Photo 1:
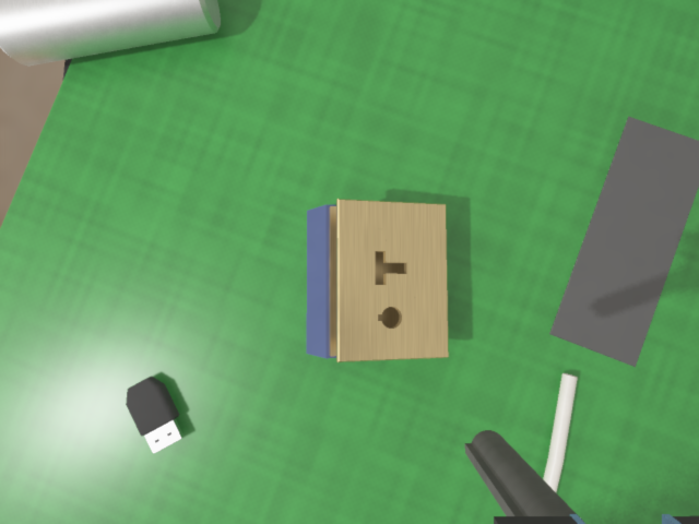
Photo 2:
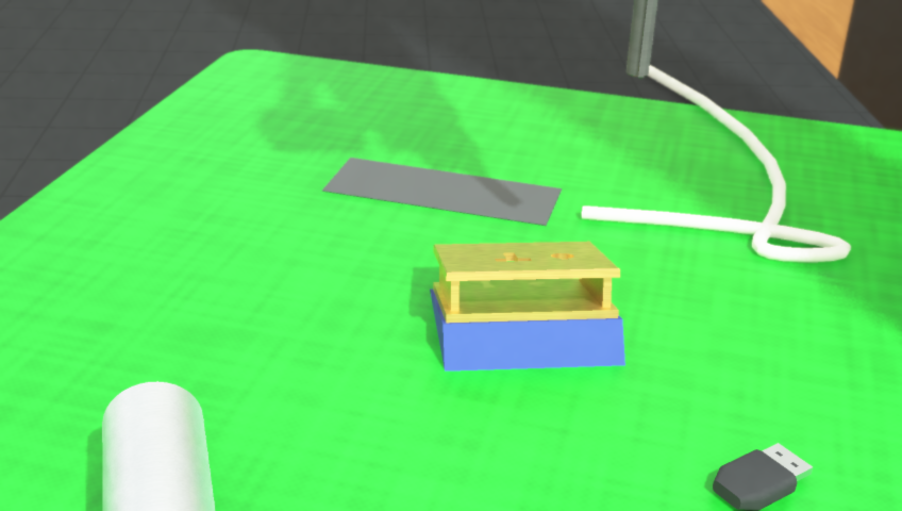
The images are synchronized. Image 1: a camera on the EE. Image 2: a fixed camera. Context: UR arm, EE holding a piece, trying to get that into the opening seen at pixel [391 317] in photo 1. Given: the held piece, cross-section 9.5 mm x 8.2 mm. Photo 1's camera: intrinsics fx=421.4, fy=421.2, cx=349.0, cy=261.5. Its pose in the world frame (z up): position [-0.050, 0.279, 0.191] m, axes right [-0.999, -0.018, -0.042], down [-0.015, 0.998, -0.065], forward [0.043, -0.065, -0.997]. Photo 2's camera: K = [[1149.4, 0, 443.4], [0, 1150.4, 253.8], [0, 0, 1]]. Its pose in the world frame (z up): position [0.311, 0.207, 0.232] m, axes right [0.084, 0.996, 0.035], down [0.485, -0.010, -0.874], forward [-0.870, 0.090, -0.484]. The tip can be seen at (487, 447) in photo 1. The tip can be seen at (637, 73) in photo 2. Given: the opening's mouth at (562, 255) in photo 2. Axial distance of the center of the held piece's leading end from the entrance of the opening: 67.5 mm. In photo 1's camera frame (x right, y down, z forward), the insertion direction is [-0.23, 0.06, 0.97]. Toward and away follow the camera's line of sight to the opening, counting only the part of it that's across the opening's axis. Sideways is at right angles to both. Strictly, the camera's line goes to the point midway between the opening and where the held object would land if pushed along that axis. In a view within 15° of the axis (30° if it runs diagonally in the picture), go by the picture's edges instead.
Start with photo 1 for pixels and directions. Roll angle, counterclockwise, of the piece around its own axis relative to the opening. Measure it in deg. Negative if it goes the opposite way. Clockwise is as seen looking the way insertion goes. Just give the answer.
0
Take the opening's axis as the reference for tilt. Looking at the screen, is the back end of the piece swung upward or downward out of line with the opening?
downward
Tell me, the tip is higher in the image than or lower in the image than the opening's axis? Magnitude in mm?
23.6 mm lower
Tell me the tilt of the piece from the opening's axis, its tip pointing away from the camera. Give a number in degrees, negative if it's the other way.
13
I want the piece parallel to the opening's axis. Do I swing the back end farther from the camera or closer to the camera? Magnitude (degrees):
13 degrees farther
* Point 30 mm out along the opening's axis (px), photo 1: (422, 323)
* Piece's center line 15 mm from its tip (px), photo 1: (511, 476)
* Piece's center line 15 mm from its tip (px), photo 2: (642, 33)
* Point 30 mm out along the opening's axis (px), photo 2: (564, 176)
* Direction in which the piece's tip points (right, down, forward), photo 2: [-0.04, 0.89, 0.46]
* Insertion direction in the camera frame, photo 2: [0.00, 0.97, 0.23]
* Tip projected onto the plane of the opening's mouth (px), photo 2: (629, 254)
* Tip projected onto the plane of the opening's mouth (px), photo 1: (391, 384)
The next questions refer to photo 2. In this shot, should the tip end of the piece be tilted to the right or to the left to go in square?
It should be tilted to the right.
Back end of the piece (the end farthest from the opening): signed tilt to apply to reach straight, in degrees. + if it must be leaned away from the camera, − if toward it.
14°
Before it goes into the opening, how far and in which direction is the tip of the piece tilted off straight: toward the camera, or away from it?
14° away from the camera
